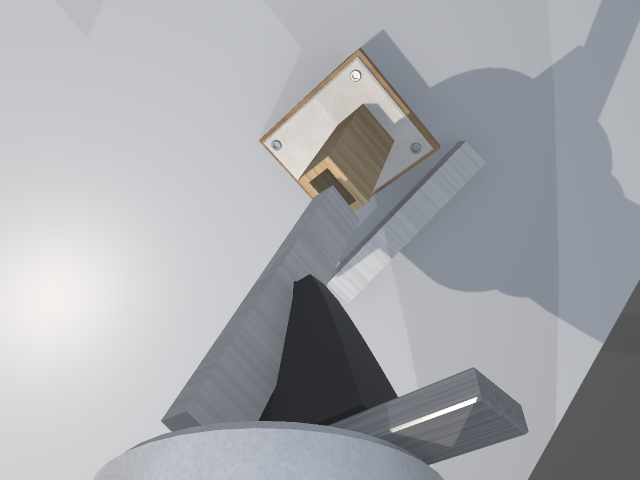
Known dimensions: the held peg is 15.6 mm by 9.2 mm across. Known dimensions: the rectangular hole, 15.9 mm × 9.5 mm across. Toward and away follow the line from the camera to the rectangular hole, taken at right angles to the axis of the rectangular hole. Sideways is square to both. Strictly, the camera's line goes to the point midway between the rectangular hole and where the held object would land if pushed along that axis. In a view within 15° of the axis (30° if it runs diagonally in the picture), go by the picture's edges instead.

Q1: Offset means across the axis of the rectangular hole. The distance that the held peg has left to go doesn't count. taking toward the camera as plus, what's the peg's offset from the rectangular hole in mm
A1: -1.2 mm

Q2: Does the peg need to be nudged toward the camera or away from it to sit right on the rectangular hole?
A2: Toward it

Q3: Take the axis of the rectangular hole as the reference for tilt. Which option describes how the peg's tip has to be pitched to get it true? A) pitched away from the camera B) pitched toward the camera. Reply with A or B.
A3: A

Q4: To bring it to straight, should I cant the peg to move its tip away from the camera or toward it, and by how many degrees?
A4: Tip away from the camera, 3.5°

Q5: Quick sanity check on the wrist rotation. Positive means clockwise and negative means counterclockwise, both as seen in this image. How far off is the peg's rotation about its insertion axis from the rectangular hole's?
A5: 3.8°

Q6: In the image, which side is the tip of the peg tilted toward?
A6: Right

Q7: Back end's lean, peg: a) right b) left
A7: b

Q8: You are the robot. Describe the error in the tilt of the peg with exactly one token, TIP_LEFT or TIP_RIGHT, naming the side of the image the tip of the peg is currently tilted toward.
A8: TIP_RIGHT

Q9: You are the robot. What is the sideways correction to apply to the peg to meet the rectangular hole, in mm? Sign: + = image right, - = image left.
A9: -4.2 mm

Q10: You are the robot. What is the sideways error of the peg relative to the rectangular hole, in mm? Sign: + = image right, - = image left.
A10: +4.2 mm
